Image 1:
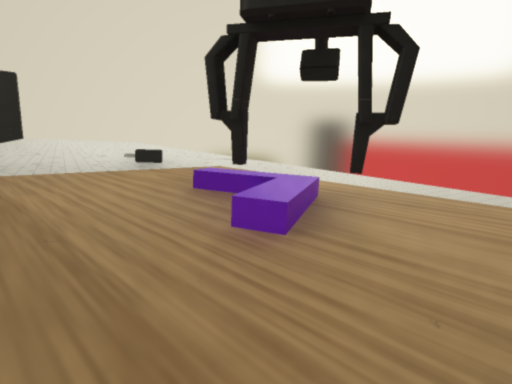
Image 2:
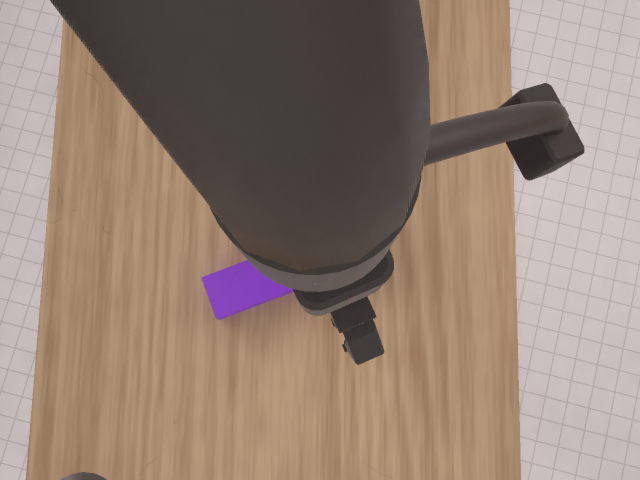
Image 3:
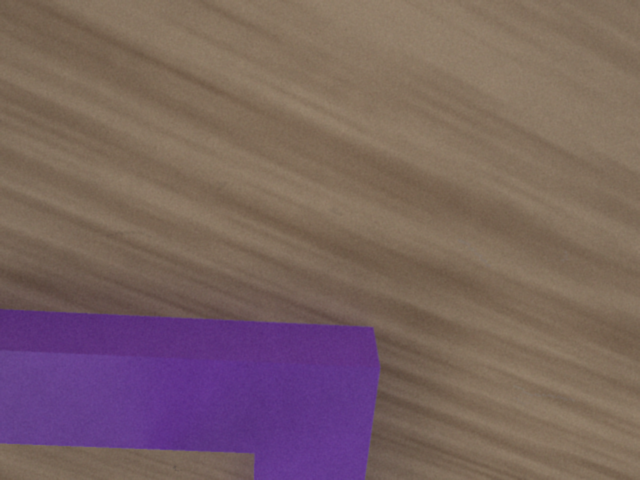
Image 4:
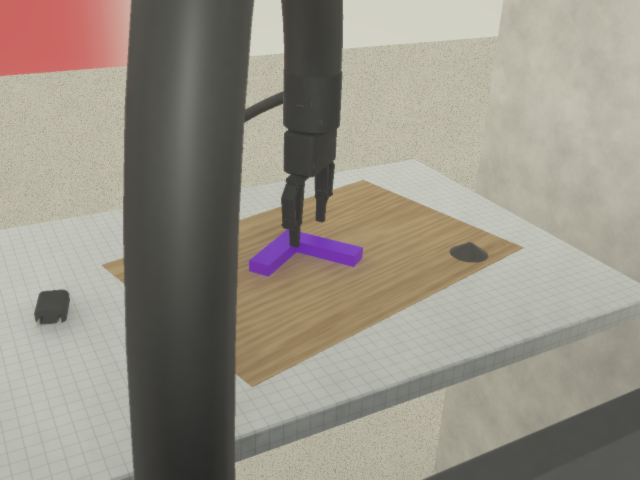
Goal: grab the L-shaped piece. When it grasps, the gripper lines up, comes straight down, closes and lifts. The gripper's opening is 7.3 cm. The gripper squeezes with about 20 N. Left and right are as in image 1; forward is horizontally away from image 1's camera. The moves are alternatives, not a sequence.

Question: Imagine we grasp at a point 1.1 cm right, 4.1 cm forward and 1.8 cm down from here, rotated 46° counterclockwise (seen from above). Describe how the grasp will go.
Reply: A finger hits the L-shaped piece on the way in.

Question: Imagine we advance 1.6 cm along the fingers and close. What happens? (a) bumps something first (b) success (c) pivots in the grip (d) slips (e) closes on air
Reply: b

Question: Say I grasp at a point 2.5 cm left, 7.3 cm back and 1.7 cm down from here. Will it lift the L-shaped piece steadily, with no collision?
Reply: No.

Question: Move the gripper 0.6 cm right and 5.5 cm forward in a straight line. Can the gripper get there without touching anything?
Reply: Yes.

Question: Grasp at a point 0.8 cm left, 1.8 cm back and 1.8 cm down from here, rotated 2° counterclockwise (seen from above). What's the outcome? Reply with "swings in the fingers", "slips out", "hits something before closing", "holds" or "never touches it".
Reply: holds

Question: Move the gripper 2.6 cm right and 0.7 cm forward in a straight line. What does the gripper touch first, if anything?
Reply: Nothing
